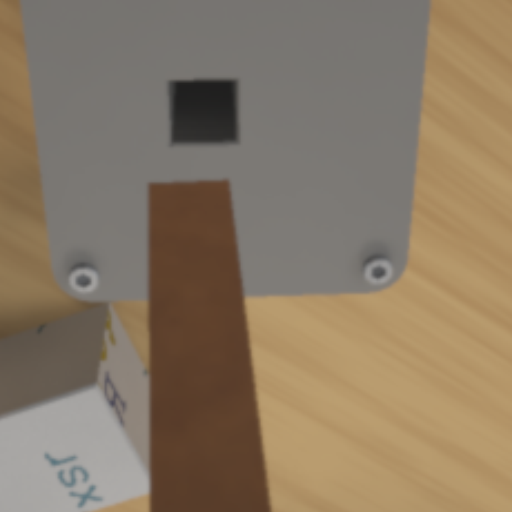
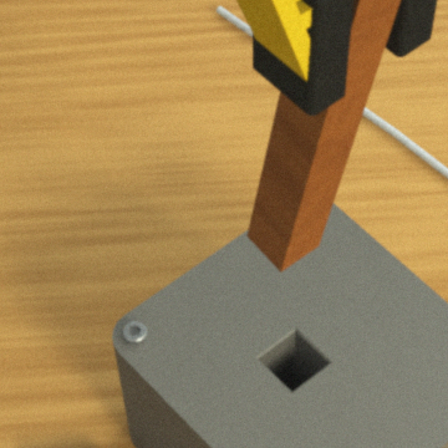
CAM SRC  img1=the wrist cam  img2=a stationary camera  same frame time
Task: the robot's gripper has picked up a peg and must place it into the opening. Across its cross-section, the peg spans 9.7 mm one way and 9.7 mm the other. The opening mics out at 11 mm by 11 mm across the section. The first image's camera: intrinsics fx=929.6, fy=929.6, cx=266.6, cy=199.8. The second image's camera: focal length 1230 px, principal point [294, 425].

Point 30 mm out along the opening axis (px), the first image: [203, 197]
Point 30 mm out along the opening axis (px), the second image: [298, 277]
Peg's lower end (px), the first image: [189, 212]
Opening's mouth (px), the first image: [203, 112]
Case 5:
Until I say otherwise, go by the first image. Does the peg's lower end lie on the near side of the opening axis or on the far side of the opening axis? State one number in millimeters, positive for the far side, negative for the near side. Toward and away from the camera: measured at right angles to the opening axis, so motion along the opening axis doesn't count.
-3.0
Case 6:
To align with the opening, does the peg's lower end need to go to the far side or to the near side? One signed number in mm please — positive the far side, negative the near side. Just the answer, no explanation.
3.0
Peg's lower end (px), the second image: [282, 242]
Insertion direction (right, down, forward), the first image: [-0.06, -0.46, 0.89]
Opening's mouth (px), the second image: [293, 360]
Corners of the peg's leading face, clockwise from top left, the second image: [246, 237], [284, 211], [318, 247], [280, 273]
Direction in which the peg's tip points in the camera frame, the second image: [-0.16, 0.41, 0.90]
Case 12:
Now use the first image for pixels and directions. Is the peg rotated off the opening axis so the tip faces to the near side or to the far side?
Near side
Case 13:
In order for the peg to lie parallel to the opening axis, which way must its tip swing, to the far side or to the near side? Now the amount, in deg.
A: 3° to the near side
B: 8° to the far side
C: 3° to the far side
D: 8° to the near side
B
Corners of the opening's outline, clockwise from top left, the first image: [167, 80], [236, 79], [237, 142], [170, 144]
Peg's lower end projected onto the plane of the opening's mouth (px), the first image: [192, 95]
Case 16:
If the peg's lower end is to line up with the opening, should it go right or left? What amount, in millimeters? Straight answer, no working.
Right, 1.8 mm
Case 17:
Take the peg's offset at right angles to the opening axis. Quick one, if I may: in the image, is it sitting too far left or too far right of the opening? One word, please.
left
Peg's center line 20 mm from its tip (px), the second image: [300, 179]
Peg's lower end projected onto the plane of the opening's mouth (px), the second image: [278, 355]
